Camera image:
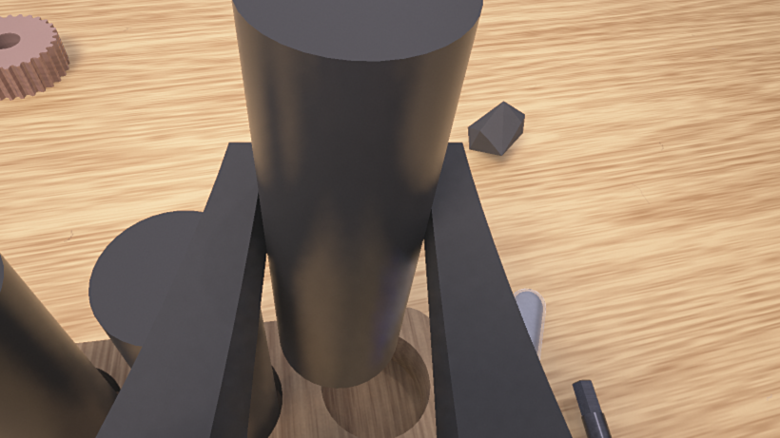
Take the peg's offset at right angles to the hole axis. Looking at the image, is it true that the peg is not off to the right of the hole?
Yes
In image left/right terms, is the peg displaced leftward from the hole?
Yes
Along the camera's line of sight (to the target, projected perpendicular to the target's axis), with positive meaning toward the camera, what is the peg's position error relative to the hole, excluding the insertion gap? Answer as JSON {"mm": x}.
{"mm": 2.0}
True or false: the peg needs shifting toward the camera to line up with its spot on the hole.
False
